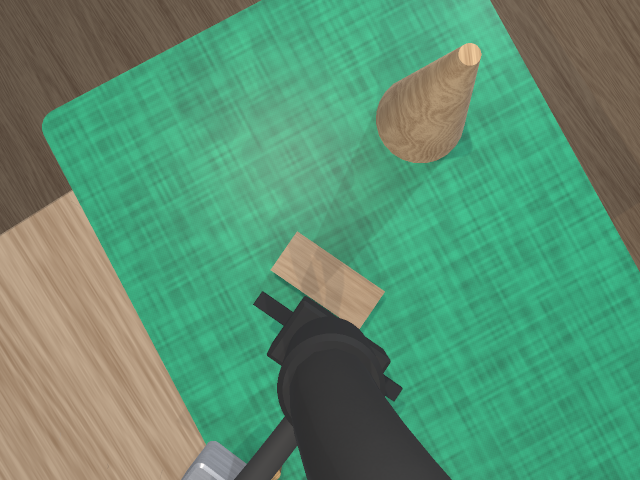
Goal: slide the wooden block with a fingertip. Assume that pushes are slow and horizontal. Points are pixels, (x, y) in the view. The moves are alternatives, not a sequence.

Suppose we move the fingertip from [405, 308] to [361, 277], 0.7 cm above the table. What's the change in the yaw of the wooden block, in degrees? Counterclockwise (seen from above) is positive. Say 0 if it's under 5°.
11

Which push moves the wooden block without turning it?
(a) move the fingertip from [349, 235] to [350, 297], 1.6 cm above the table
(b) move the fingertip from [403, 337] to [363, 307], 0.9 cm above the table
(b)

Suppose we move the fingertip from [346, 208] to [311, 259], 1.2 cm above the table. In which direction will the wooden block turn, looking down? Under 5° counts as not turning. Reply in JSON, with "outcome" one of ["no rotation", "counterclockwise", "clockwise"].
{"outcome": "counterclockwise"}

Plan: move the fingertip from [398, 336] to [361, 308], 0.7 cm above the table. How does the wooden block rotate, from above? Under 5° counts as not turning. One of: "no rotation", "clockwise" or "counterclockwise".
no rotation

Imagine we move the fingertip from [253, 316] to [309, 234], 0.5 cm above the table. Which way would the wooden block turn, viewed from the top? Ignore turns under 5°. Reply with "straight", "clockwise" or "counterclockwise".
clockwise

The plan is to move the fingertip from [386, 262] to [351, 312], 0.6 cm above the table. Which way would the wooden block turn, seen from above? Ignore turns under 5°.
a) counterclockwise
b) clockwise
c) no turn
b

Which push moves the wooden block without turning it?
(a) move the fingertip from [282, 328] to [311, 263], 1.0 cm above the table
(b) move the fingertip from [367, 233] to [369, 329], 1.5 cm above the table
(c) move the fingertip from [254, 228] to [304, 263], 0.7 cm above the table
(c)

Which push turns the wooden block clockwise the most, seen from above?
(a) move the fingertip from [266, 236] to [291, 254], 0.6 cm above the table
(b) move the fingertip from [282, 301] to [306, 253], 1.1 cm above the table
(b)

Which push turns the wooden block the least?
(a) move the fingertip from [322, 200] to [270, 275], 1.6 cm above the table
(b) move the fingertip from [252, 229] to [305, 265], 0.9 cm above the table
(b)
